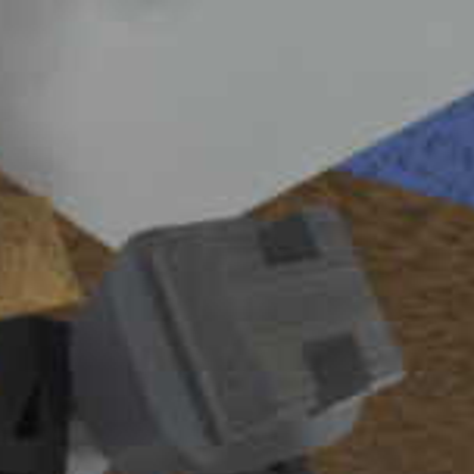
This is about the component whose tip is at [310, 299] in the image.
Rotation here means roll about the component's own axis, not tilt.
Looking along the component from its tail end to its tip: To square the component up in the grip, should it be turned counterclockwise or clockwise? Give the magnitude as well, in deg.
20° counterclockwise
